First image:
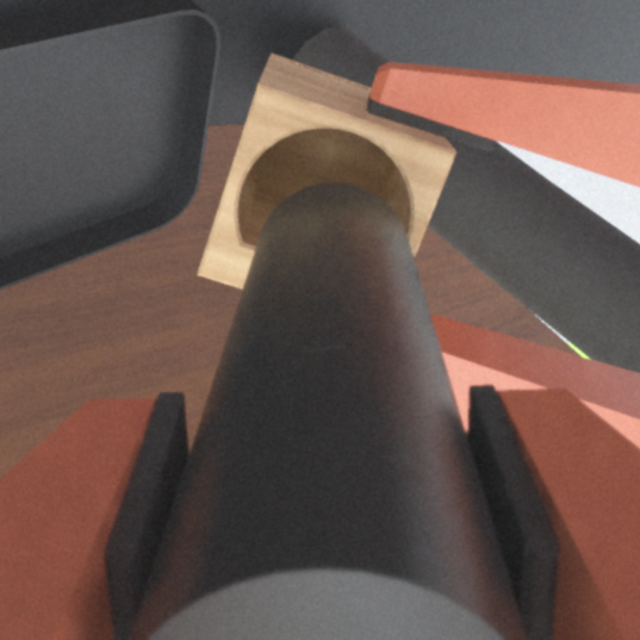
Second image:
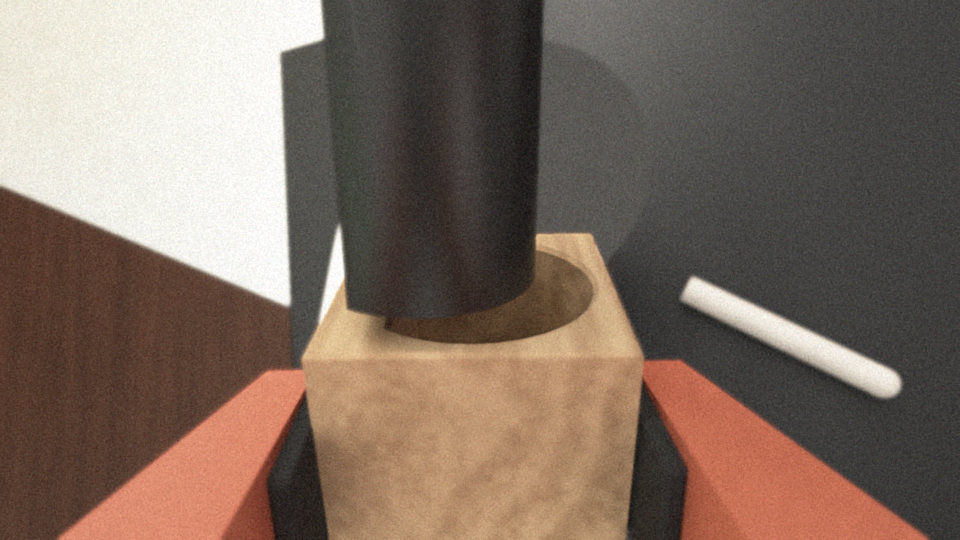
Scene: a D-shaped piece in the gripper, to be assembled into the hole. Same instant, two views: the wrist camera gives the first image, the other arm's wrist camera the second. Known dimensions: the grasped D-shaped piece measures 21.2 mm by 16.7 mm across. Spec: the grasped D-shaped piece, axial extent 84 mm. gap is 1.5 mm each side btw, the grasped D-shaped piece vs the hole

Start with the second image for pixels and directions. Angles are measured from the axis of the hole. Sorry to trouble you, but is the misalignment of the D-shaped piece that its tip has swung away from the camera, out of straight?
No

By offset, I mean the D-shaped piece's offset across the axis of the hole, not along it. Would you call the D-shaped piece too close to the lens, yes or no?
Yes

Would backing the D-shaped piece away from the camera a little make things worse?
No

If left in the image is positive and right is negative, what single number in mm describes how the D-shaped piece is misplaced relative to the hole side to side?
+5 mm

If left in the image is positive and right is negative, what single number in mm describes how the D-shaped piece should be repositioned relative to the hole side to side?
-5 mm

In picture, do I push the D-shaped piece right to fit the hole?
Yes
